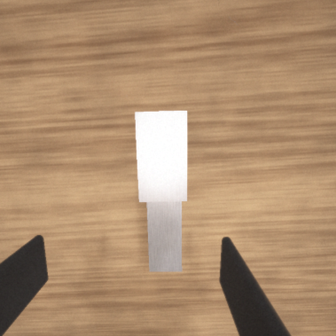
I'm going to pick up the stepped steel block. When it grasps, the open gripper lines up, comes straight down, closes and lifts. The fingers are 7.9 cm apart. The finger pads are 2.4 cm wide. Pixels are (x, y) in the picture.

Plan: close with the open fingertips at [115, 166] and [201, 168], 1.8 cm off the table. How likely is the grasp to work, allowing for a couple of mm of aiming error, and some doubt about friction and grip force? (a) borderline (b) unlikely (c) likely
c
